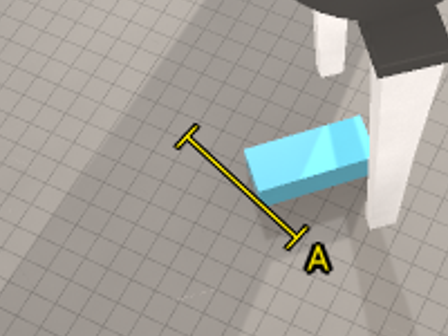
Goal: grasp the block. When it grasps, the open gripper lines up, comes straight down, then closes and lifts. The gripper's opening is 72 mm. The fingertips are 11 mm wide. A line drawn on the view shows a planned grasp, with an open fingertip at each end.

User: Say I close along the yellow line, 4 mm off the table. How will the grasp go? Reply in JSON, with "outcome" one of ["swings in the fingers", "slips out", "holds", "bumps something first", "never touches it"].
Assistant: {"outcome": "slips out"}
